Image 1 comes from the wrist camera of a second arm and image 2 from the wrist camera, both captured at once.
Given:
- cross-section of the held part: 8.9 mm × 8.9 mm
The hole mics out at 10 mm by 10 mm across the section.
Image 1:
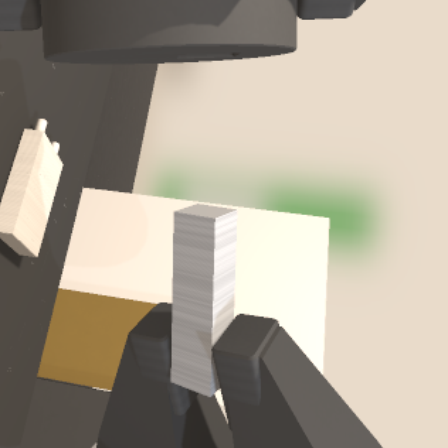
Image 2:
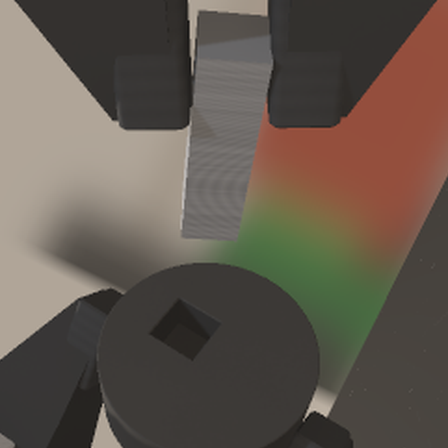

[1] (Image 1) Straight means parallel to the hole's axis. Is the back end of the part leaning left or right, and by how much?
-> Left, 2°
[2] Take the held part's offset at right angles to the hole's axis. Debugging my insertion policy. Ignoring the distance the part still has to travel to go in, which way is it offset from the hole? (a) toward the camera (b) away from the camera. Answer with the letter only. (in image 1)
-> b
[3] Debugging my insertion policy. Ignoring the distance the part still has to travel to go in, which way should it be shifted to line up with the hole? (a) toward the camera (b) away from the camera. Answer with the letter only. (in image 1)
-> a
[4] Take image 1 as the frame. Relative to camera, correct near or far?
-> Near
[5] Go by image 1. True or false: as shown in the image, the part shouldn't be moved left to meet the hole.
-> True
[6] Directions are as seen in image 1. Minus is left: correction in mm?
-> 0.7 mm
